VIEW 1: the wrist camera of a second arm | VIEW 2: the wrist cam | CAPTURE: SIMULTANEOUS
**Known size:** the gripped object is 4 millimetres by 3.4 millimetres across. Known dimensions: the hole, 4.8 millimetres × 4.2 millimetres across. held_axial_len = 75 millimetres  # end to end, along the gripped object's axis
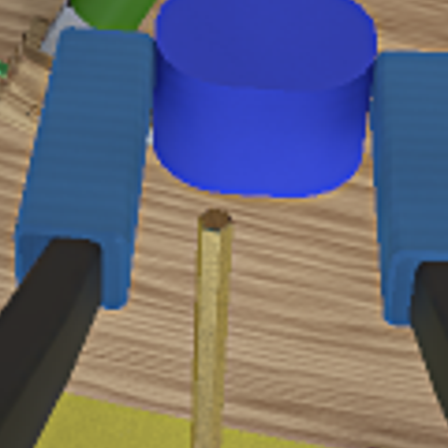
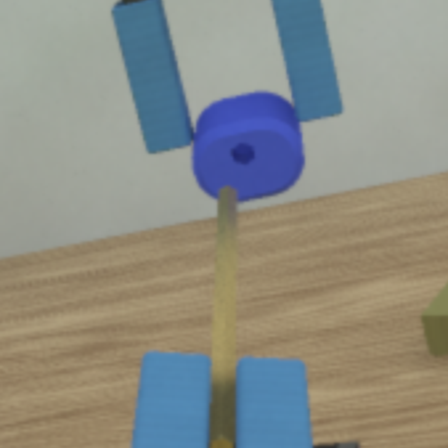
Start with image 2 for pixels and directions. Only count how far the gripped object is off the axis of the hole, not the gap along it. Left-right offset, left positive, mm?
2.8 mm
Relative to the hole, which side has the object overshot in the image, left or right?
Left
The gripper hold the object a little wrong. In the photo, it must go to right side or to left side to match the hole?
Right side
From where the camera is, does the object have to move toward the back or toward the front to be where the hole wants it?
front
